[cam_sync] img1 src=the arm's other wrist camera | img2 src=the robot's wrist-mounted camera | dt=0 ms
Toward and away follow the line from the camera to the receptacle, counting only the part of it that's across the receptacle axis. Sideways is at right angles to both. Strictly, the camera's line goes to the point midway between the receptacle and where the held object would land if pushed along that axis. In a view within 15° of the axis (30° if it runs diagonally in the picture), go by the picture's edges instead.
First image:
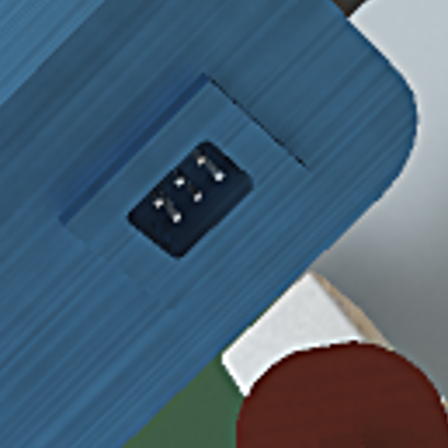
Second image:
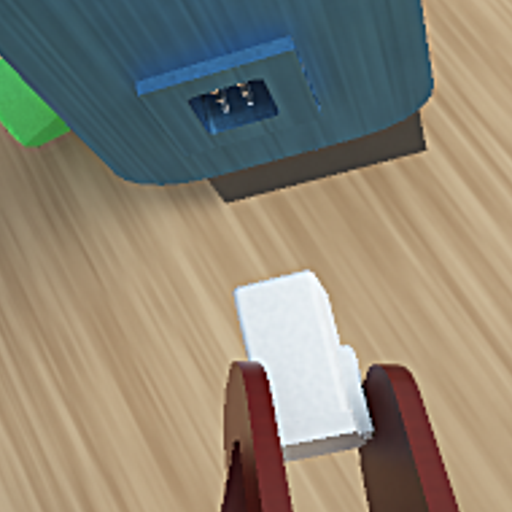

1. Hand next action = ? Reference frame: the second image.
It's lined up and straight, so push it straight in.
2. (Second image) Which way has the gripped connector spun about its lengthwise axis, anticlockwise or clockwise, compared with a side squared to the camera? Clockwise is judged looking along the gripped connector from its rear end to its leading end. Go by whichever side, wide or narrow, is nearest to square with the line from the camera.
anticlockwise
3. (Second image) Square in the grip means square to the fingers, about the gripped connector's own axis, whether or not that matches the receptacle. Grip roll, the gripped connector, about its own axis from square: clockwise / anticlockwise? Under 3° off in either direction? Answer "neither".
anticlockwise
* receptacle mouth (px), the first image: (191, 200)
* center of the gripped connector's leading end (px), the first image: (292, 334)
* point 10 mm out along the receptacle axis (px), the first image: (233, 257)
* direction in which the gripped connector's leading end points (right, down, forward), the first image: [-0.28, -0.41, 0.87]
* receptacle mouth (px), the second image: (234, 107)
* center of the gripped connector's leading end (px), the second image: (280, 290)
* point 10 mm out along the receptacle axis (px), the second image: (254, 186)
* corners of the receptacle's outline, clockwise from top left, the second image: (185, 99), (262, 77), (280, 115), (209, 135)
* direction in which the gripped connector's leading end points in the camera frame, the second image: [-0.14, -0.87, 0.47]
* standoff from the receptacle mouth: 22 mm
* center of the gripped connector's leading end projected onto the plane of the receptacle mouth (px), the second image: (235, 107)
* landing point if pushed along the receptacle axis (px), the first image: (191, 199)
